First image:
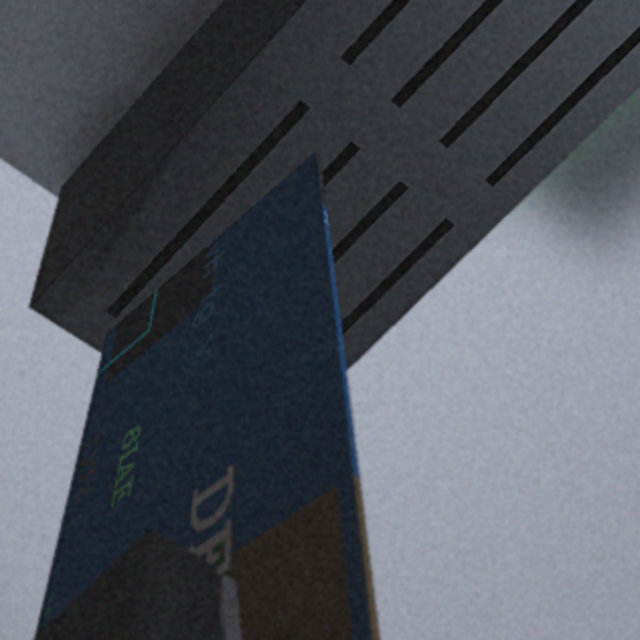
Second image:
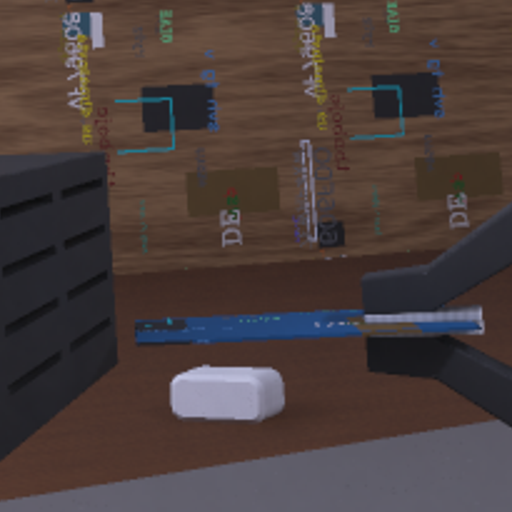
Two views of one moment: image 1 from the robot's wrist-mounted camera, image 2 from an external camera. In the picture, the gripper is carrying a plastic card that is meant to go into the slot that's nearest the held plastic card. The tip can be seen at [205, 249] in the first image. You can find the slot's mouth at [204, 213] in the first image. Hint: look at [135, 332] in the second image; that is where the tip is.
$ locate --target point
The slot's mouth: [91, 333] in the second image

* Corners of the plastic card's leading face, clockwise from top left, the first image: [110, 328], [309, 155], [313, 158], [114, 331]
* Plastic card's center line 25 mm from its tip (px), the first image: [194, 364]
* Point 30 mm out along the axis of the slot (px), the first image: [214, 311]
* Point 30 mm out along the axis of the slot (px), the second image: [203, 331]
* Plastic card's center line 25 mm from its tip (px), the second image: [229, 328]
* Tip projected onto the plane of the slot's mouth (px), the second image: [91, 333]
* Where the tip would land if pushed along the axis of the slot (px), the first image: [202, 215]
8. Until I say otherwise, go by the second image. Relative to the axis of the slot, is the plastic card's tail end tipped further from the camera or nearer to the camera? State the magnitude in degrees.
10 degrees further
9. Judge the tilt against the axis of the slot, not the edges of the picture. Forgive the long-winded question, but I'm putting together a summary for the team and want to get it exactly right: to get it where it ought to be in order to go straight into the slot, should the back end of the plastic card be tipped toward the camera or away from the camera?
Toward
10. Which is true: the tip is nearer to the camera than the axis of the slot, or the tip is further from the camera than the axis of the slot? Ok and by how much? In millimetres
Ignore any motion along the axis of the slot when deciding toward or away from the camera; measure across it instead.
0.7 mm further
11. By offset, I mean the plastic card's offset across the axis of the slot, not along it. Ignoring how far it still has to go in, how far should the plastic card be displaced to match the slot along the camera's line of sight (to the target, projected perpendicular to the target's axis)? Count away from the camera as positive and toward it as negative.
-0.7 mm
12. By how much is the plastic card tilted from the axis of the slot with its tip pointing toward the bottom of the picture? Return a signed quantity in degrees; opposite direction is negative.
2
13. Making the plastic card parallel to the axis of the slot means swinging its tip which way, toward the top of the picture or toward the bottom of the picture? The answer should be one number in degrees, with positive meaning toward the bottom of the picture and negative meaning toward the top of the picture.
-2
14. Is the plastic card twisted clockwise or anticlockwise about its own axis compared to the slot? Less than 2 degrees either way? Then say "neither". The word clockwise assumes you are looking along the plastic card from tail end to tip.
neither
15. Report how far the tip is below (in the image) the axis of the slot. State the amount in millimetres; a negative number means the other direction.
-0.1
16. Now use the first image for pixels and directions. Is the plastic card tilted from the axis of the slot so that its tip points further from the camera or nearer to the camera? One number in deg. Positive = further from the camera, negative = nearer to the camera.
-8
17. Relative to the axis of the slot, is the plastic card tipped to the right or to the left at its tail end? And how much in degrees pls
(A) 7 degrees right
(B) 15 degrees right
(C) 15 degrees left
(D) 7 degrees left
D
